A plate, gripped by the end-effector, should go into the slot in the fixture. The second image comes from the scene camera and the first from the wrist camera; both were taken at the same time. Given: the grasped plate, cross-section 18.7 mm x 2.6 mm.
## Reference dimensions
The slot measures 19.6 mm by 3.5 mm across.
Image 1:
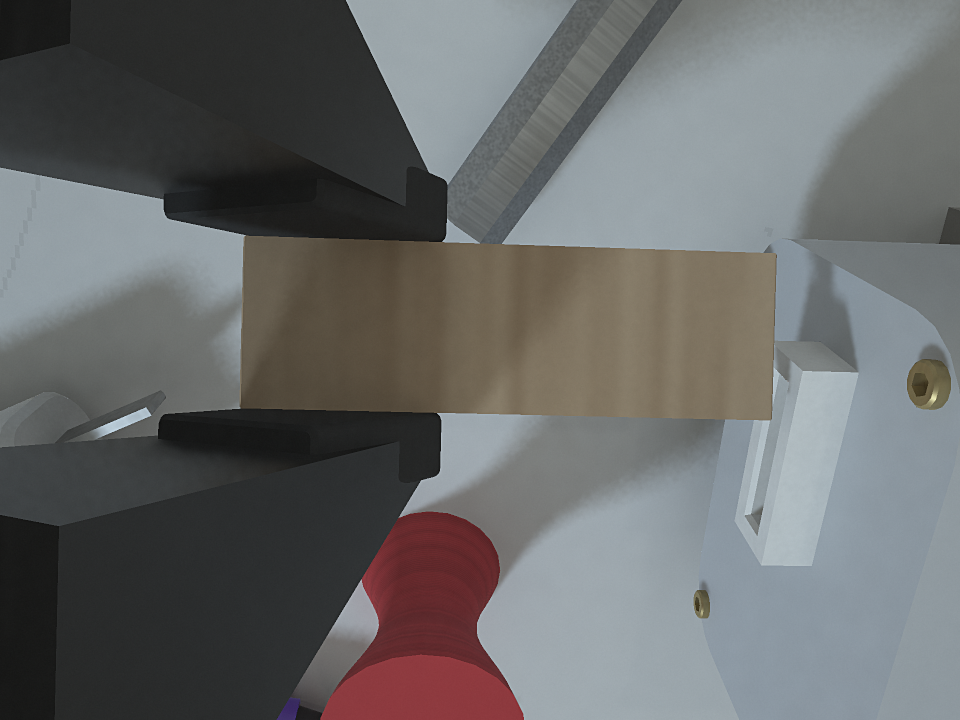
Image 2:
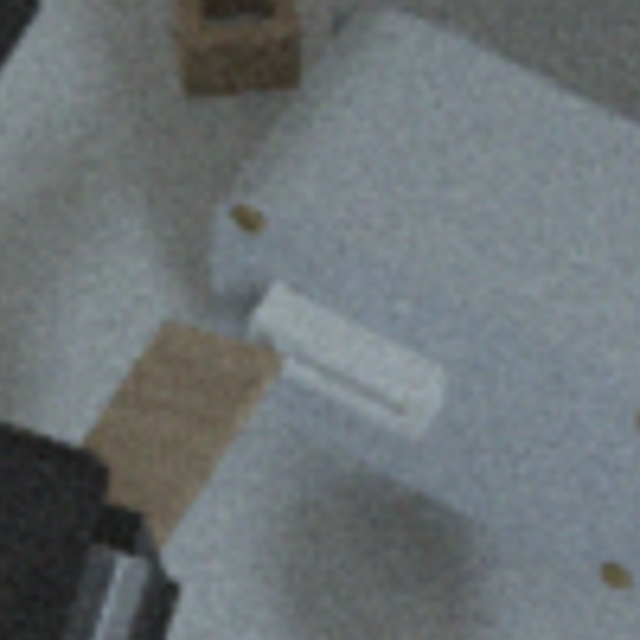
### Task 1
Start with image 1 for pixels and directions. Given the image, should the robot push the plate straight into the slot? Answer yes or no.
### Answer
No. Turn the plate 21 degrees clockwise, as seen from its back end. Move the plate 14 mm down in the image and 7 mm away from the camera. Then slide it straight in.
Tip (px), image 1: (770, 337)
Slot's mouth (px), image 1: (765, 453)
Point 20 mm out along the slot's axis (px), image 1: (602, 449)
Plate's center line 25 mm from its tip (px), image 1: (551, 331)
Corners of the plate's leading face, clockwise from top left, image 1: (767, 256), (777, 253), (772, 420), (763, 418)
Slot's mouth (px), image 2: (334, 380)
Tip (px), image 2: (226, 340)
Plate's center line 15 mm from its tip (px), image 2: (168, 425)
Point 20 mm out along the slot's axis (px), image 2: (258, 494)
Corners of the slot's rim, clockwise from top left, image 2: (270, 340), (400, 406), (398, 420), (269, 354)
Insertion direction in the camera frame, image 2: [0.50, -0.79, 0.34]
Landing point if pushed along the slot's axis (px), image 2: (235, 327)
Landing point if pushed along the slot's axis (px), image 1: (790, 337)
